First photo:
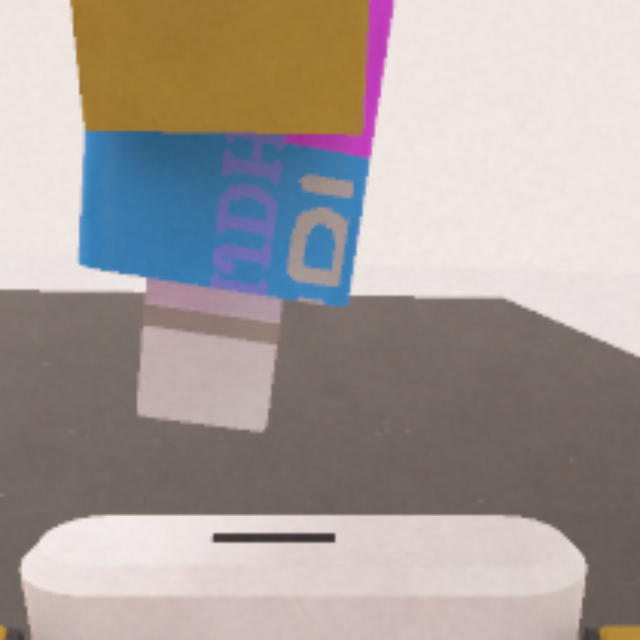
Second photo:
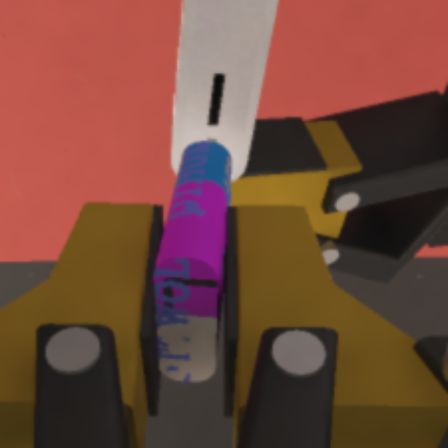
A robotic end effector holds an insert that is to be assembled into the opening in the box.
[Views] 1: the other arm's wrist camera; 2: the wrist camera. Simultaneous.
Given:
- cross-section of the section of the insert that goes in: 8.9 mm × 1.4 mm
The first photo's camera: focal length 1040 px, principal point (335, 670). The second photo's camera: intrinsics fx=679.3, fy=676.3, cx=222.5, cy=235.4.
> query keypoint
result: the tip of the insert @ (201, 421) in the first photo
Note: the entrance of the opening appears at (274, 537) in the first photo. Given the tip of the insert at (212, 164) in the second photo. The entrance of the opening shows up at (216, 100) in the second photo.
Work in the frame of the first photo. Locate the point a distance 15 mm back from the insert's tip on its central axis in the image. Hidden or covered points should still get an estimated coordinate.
(225, 186)
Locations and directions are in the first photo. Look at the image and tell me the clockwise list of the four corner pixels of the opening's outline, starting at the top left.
(213, 533), (335, 533), (335, 542), (211, 542)
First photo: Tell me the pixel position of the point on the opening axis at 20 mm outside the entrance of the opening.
(264, 248)
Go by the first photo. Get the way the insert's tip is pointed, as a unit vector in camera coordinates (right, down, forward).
[-0.16, 0.89, 0.42]
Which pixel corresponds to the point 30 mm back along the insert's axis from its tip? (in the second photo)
(188, 311)
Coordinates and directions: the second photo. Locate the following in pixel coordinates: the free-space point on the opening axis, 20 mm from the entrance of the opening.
(217, 195)
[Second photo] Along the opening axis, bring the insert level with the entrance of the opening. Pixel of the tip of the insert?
(211, 126)
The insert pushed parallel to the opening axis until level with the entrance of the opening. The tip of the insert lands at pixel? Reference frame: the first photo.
(209, 536)
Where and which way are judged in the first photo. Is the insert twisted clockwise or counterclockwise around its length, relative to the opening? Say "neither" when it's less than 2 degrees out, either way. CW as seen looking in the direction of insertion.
Counterclockwise
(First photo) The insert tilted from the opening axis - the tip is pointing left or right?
Left
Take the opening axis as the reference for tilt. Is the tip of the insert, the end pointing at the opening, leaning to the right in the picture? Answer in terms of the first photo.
No
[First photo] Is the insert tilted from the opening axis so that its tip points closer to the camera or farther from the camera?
Closer
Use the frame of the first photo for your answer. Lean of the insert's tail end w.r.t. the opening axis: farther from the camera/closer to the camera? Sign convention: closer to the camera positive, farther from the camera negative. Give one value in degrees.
-5
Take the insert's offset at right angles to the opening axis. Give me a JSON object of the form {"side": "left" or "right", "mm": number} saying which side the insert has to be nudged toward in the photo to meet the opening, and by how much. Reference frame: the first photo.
{"side": "right", "mm": 5}
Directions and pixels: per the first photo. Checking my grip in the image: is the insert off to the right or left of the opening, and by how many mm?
Left, 5 mm
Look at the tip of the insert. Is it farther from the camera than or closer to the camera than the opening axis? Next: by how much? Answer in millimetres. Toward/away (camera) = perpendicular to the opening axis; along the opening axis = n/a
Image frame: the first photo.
Farther, 1 mm
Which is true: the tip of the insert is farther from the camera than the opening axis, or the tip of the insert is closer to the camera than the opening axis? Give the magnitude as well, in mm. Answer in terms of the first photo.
Farther, 1 mm
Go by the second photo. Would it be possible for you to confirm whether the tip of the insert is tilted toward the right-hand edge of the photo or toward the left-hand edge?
It is tilted toward the right-hand edge.
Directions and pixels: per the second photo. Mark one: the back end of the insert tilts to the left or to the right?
left
